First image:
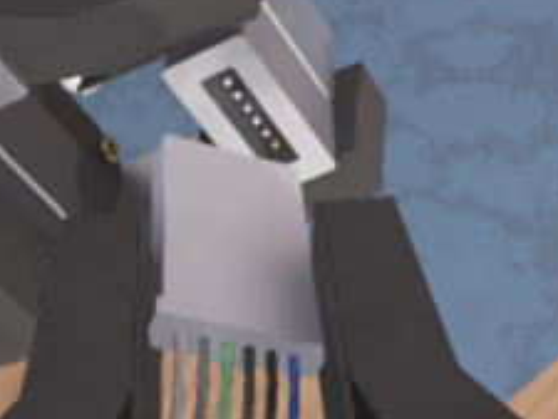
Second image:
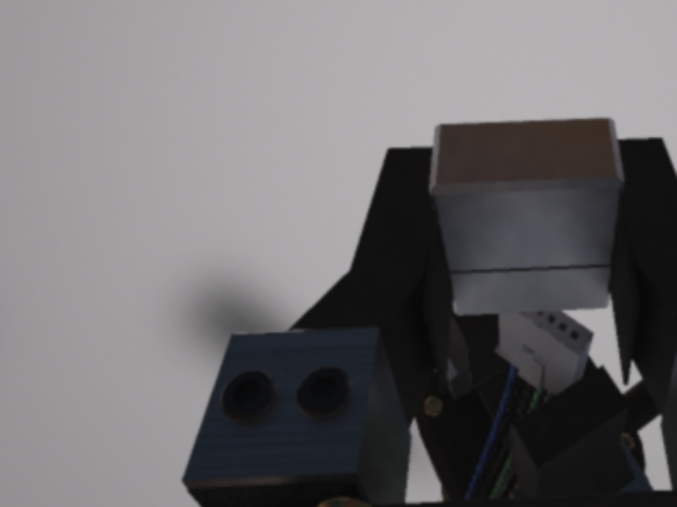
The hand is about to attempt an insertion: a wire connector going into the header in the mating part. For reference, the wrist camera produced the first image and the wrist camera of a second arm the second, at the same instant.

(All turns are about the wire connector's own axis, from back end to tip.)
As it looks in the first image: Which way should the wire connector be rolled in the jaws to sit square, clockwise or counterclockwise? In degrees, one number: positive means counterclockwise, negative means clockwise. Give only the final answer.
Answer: 23
